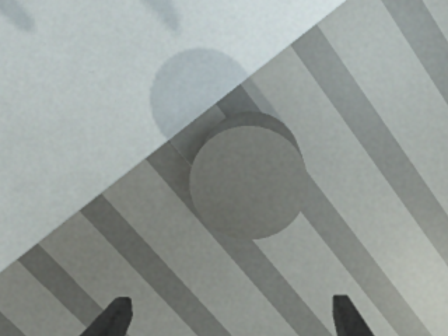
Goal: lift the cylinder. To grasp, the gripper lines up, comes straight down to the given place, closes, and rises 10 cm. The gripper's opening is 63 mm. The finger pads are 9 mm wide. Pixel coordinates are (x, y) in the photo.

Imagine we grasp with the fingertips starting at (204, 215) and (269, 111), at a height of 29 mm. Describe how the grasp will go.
It's held firmly, and lifts cleanly.
